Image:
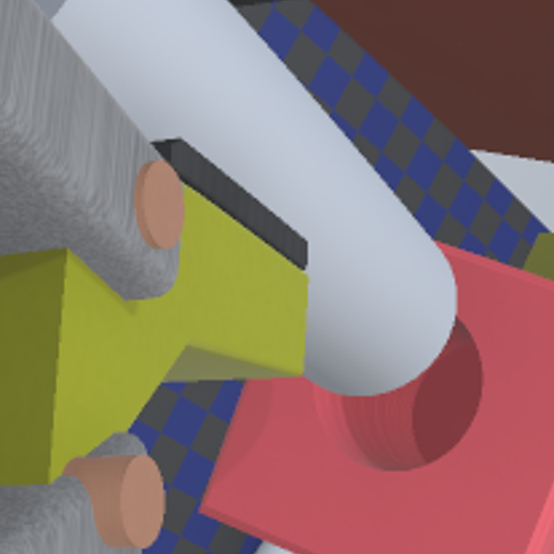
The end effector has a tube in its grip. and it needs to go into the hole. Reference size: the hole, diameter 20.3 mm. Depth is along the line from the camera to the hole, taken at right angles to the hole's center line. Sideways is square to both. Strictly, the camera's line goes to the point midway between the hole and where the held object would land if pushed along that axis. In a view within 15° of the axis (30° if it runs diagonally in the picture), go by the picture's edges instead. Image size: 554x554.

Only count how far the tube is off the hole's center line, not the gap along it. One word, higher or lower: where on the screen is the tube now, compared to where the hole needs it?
higher
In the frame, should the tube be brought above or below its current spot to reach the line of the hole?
Below
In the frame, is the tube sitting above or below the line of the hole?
Above
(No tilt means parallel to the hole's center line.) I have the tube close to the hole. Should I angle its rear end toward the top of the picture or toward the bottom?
Bottom
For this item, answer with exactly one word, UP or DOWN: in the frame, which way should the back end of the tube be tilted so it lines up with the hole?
DOWN
